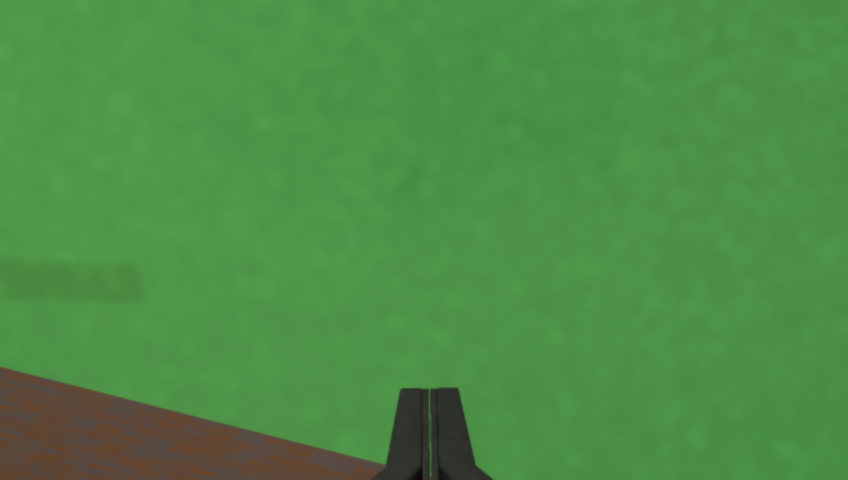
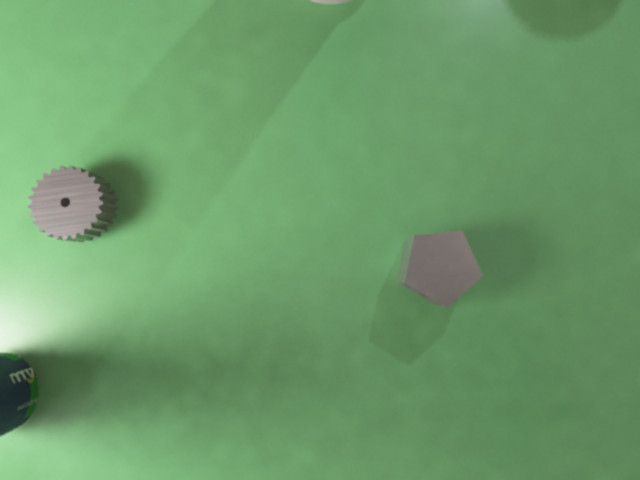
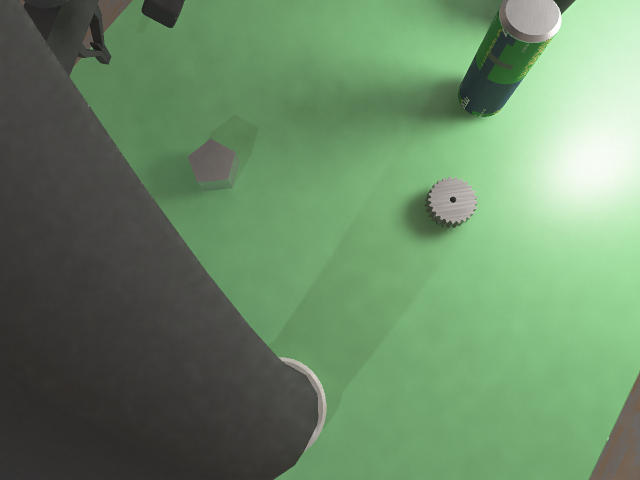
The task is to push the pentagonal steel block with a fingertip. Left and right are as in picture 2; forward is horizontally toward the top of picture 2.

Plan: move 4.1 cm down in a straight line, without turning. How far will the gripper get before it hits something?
About 3.6 cm
